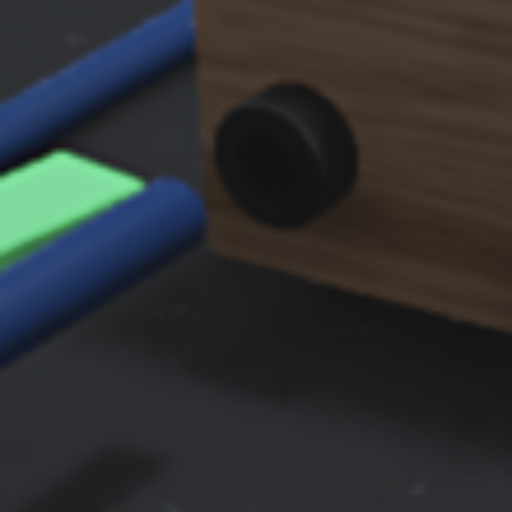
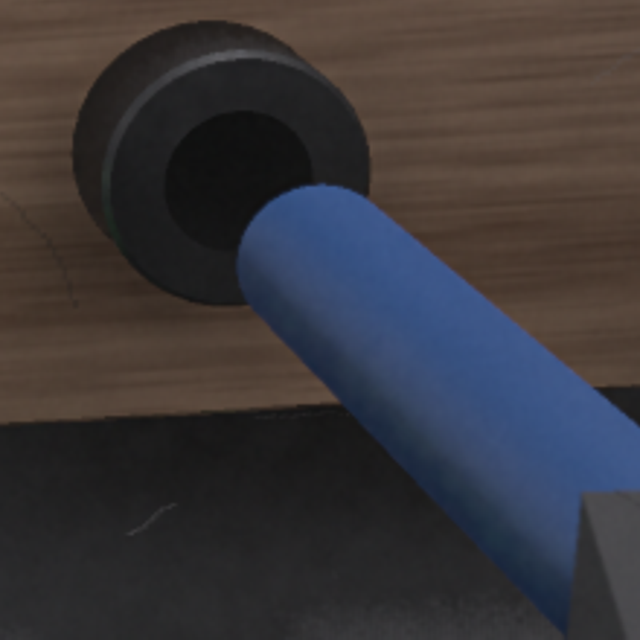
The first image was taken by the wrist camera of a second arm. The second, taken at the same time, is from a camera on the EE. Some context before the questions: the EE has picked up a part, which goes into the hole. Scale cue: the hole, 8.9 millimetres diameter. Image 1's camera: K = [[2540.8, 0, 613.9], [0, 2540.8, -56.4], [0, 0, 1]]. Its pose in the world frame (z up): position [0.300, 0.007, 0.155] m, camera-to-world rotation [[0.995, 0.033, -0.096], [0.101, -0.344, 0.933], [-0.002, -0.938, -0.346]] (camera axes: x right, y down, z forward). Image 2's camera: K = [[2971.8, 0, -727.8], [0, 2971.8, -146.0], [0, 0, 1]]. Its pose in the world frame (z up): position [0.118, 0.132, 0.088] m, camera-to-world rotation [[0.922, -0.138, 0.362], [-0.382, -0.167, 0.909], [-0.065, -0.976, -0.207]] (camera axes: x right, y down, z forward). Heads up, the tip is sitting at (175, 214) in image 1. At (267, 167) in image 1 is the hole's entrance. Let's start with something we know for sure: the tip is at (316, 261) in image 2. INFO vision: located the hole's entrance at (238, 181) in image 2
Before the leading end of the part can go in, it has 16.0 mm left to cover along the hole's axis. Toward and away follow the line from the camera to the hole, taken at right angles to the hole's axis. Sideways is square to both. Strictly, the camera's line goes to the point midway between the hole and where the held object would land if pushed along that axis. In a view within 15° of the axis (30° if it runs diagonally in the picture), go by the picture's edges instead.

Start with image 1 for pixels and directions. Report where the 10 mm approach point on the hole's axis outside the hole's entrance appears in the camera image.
(215, 201)
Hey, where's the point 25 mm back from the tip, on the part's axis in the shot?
(24, 306)
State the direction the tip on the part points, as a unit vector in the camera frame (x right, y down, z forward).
[0.47, -0.29, 0.83]
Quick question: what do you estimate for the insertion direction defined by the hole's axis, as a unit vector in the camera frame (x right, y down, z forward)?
[0.47, -0.31, 0.83]
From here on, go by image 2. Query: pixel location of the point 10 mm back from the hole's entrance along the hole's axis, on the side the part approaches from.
(294, 237)
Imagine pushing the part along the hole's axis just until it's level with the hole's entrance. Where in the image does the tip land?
(224, 169)
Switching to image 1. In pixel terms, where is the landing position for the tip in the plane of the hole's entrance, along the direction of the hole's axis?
(261, 159)
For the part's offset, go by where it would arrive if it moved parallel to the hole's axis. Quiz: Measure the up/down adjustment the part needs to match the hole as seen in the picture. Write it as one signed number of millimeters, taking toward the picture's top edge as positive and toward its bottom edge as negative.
-1.2 mm
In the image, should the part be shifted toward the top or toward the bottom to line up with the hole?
Toward the bottom
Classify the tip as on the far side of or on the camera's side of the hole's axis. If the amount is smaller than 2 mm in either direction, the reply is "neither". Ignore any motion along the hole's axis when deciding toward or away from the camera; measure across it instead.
neither
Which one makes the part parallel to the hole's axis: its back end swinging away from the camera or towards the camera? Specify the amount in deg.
Away, 0.7 deg
